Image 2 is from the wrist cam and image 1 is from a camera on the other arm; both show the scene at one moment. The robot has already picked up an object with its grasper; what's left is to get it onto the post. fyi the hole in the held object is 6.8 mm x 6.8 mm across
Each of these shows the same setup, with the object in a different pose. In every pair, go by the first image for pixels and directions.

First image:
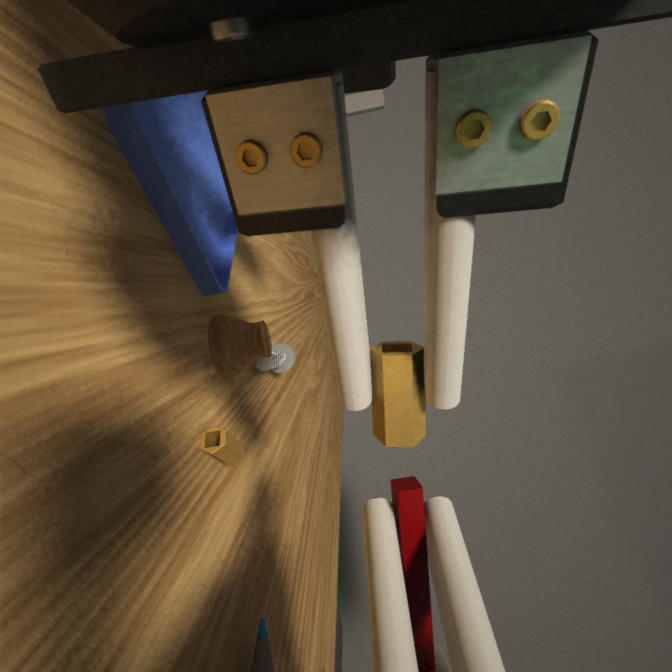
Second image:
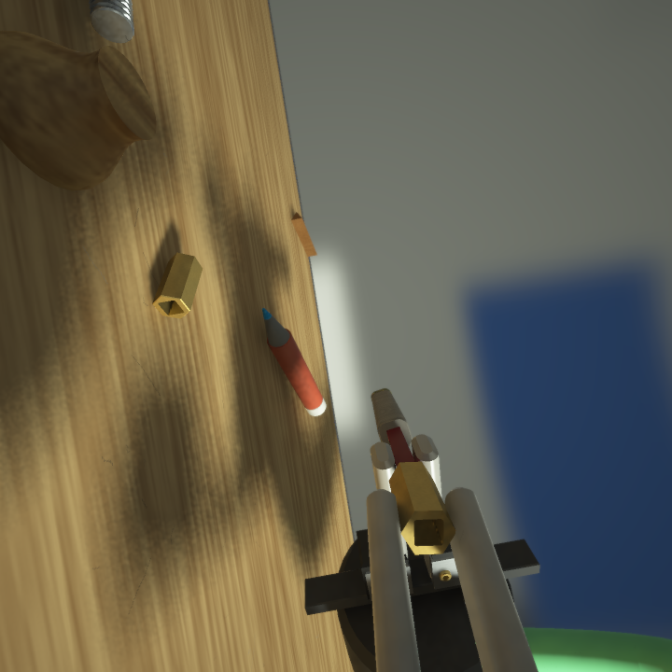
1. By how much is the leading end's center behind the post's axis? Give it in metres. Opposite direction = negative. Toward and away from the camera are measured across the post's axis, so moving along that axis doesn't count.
0.0025
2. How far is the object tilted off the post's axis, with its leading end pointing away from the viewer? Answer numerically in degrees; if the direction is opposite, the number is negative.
9
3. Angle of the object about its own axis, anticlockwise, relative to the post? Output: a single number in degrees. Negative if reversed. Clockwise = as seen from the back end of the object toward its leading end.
-16
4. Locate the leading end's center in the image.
(399, 436)

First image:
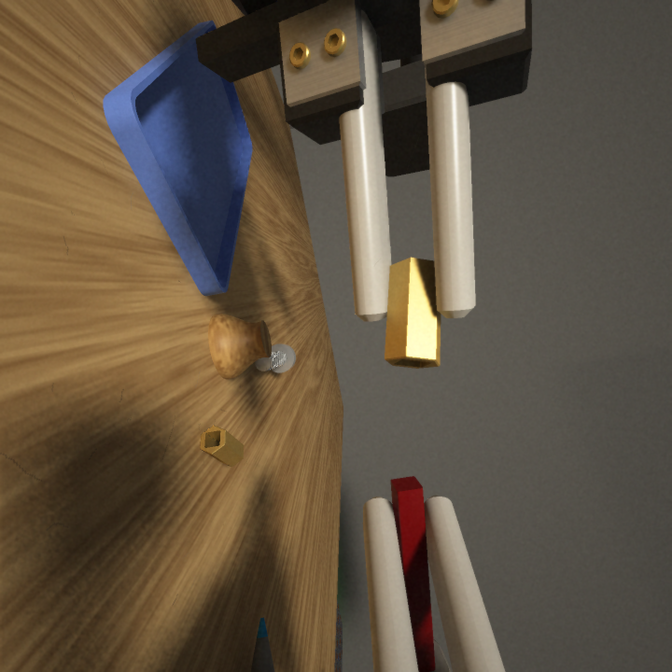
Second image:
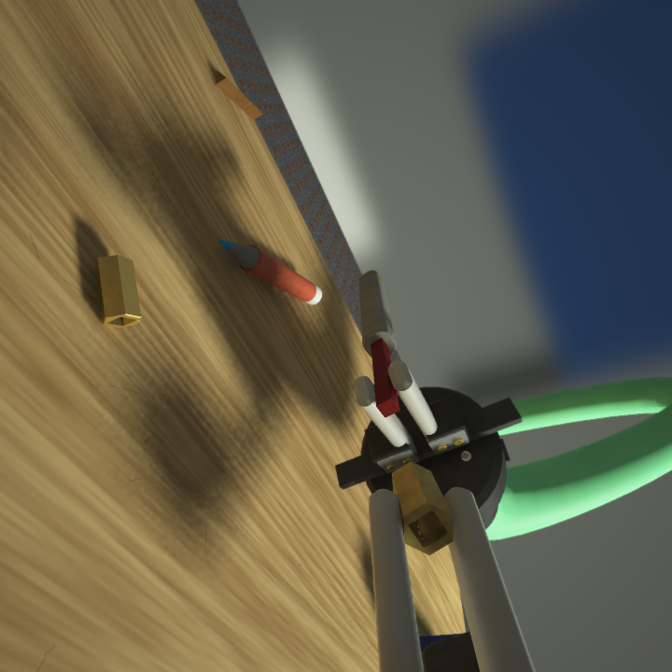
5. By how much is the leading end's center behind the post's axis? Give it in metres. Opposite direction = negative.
-0.0043
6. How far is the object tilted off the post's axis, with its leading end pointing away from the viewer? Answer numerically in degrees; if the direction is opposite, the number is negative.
-21
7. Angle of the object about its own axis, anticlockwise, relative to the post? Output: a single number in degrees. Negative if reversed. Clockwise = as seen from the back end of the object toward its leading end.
0
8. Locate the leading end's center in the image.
(412, 363)

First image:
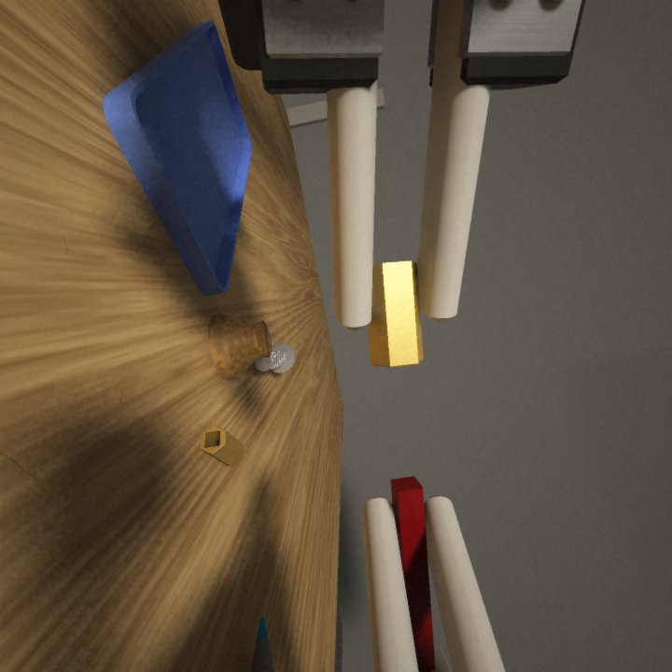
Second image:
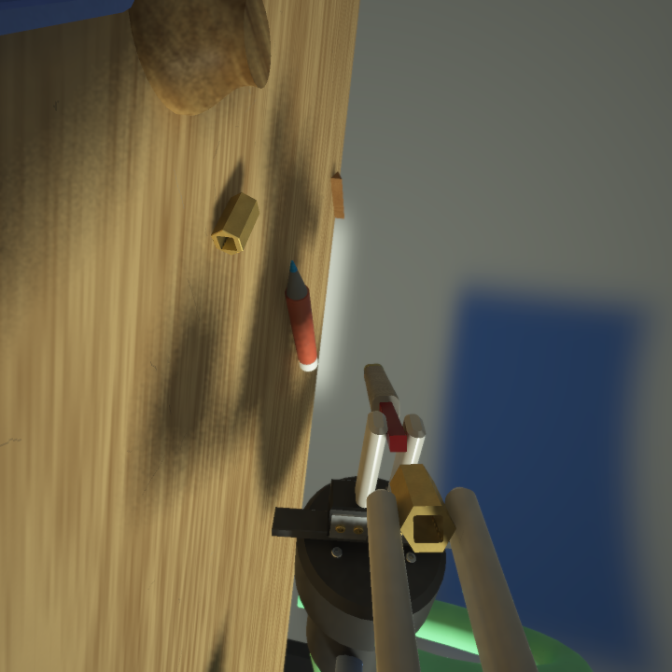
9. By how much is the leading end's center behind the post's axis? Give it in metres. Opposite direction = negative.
0.0000
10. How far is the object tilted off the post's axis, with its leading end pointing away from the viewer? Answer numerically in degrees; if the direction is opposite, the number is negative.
0
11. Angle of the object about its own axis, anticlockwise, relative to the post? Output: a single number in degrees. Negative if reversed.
0
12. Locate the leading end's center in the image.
(397, 362)
